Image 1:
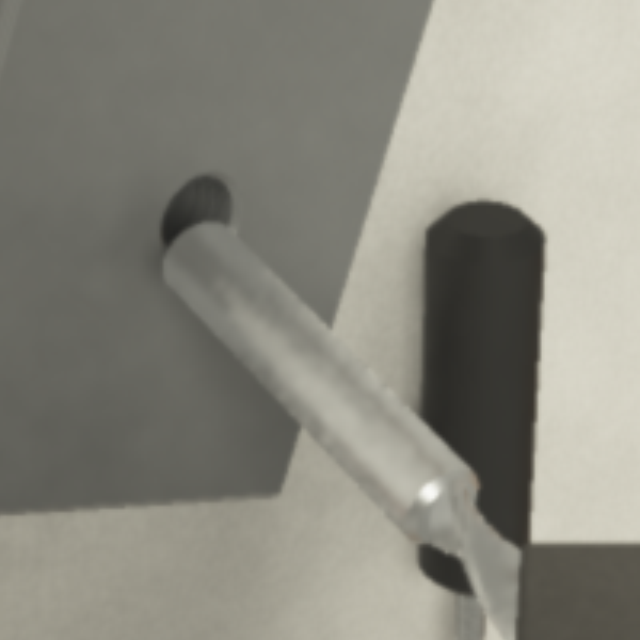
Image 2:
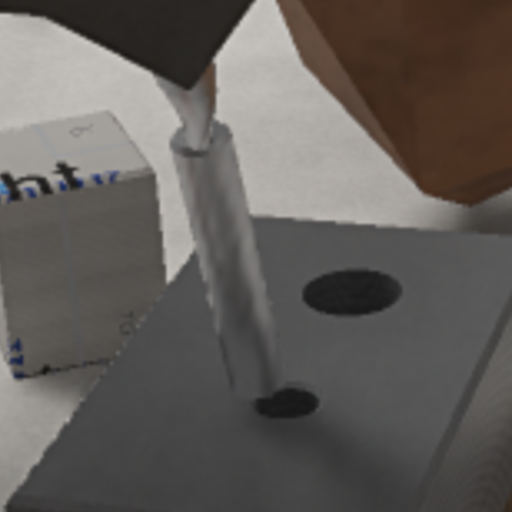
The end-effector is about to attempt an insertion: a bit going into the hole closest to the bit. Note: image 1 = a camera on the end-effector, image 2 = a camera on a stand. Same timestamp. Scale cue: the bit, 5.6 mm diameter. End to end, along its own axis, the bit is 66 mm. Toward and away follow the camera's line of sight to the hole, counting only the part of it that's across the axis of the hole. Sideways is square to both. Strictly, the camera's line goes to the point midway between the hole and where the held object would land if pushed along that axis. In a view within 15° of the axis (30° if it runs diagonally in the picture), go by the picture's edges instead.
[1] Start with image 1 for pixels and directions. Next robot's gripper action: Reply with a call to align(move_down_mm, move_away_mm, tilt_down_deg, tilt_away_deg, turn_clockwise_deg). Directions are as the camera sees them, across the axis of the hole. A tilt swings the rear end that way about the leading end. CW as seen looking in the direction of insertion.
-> align(-2.2, 1.7, -13, -1, 0)
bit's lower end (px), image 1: (194, 251)
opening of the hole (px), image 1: (202, 220)
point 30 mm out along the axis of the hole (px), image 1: (509, 378)
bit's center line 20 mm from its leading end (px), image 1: (357, 420)
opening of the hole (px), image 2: (287, 399)
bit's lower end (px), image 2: (259, 383)
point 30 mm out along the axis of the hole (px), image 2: (267, 111)
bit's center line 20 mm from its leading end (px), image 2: (219, 219)
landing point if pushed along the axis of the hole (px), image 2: (261, 405)
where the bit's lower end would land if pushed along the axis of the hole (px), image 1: (172, 239)
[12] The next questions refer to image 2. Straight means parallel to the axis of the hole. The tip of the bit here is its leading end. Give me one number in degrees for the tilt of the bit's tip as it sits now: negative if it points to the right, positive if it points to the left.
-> -6.9°
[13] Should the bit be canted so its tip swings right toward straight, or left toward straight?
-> Left
